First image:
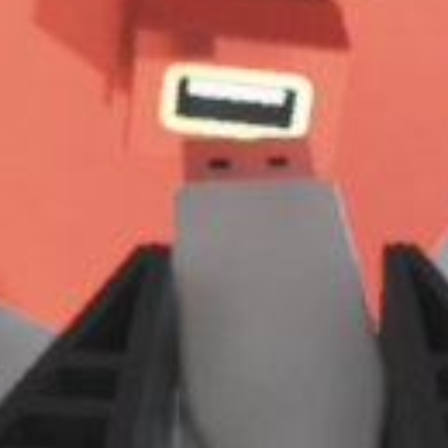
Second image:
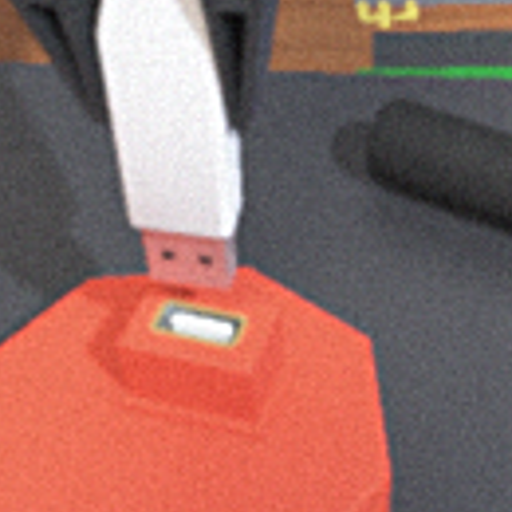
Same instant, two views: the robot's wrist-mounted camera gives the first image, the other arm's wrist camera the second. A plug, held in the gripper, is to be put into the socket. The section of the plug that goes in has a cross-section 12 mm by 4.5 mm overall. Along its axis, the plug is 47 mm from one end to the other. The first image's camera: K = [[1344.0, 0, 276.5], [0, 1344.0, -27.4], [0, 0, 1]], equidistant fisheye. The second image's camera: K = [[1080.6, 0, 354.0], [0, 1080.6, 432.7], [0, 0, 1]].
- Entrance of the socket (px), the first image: [235, 103]
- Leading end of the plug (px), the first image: [244, 155]
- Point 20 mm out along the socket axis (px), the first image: [238, 198]
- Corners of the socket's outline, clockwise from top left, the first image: [177, 74], [299, 87], [292, 131], [172, 118]
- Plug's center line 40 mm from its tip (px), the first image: [284, 422]
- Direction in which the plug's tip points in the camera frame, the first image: [-0.09, -0.34, 0.94]
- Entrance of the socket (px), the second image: [199, 323]
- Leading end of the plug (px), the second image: [193, 274]
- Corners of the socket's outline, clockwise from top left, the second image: [168, 304], [242, 320], [231, 343], [155, 327]
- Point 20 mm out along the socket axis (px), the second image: [181, 227]
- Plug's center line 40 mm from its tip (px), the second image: [164, 34]
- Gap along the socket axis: 11 mm
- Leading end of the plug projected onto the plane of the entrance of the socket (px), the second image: [202, 325]
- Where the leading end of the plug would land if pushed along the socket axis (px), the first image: [242, 105]
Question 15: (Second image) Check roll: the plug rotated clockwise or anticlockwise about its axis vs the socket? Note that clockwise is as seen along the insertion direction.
Anticlockwise
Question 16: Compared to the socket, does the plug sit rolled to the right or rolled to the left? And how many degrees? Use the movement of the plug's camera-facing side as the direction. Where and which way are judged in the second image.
Right, 8°
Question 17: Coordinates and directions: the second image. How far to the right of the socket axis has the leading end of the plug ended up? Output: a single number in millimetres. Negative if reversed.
1
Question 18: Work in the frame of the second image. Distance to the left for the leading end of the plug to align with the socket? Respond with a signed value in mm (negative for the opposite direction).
1
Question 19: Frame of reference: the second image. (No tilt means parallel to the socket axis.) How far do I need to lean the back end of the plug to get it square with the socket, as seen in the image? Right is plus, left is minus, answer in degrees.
-2°
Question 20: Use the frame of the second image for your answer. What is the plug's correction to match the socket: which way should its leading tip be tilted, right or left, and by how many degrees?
Right, 2 degrees
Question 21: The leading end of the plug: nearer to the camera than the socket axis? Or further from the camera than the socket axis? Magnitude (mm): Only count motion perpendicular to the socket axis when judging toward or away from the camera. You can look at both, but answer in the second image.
Nearer, 1 mm
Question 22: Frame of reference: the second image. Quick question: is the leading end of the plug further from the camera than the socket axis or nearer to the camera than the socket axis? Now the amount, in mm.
Nearer, 1 mm
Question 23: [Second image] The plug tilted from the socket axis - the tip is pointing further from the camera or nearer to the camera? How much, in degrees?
Further, 1°
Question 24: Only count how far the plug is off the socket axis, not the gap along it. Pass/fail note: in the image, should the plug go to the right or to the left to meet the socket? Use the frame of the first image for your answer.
To the left
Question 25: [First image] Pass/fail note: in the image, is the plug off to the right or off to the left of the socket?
Off to the right
